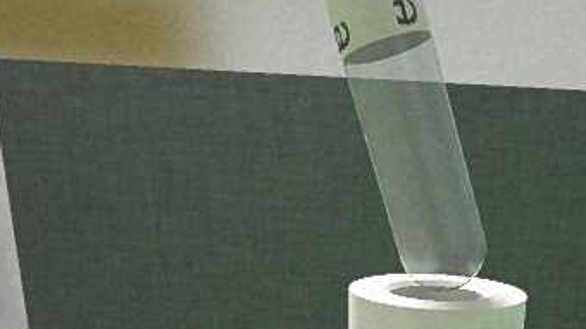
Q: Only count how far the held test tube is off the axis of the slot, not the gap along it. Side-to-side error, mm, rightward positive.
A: 3.1 mm
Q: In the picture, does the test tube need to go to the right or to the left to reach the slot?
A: It needs to go to the left.
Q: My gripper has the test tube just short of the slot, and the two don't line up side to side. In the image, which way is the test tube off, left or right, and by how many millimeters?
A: Right, 3.1 mm
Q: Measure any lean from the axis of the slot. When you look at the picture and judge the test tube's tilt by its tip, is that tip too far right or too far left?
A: The tip is too far right.
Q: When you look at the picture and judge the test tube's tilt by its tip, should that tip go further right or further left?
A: The tip should go further left.
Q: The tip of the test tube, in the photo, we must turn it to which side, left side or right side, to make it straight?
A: left
